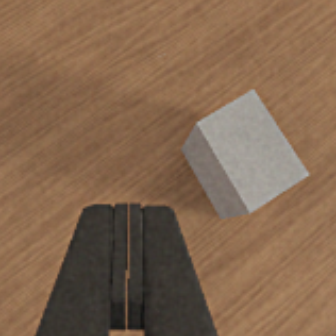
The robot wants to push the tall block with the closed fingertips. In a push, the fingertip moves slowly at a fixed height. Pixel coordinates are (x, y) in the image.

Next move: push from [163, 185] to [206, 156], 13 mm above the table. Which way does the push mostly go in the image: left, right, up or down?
right

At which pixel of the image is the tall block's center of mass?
[235, 160]

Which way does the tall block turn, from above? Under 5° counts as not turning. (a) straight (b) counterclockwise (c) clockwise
c
